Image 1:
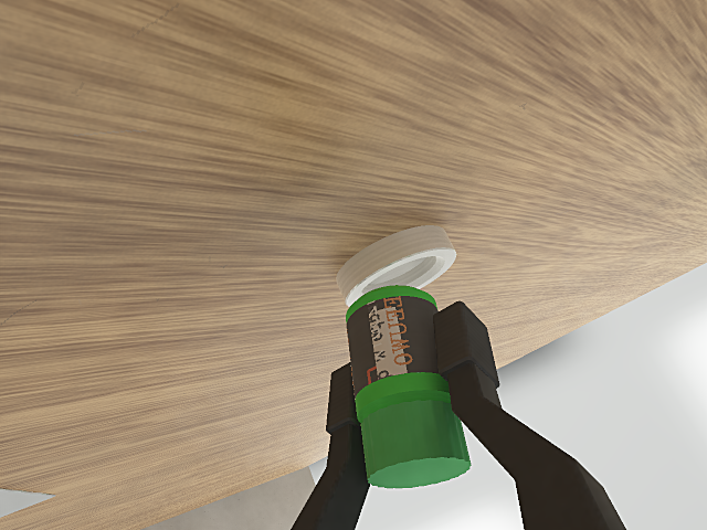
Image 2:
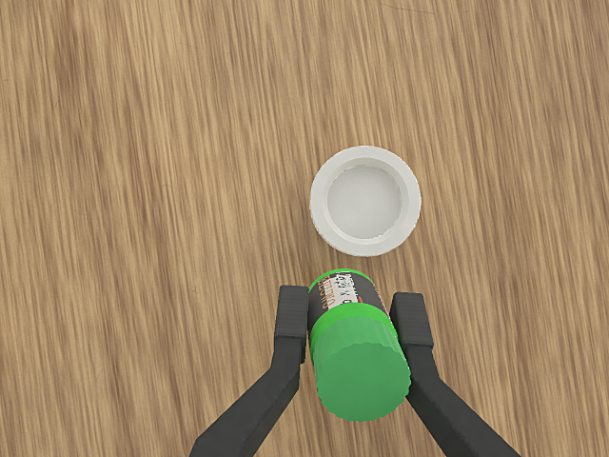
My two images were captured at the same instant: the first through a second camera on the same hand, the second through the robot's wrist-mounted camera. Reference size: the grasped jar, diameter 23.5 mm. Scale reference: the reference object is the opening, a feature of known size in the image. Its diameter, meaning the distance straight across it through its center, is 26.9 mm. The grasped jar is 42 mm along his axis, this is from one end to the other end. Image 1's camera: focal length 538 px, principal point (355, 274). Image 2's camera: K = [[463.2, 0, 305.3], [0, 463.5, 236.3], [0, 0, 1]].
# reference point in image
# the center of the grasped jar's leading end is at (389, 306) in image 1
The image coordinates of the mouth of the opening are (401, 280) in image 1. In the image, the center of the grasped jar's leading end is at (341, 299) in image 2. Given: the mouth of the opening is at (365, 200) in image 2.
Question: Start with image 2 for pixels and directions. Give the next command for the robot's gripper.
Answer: Tilt the grasped jar's back end 3 degrees left and 21 degrees toward the top of the picture, pivoting on its leading end. Shift the grasped jar 9.8 mm right and 33.3 mm toward the top of the picture. Then push it straight in.
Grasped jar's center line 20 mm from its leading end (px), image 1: (402, 377)
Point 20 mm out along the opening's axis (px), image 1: (427, 335)
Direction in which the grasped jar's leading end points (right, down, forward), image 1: [-0.11, -0.81, 0.58]
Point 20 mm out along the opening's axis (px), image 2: (373, 194)
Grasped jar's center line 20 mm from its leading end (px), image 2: (350, 332)
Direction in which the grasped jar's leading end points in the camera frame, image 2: [-0.05, -0.33, 0.94]
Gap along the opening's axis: 15.1 mm
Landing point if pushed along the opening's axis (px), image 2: (338, 295)
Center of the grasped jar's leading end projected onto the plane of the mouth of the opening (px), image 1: (367, 256)
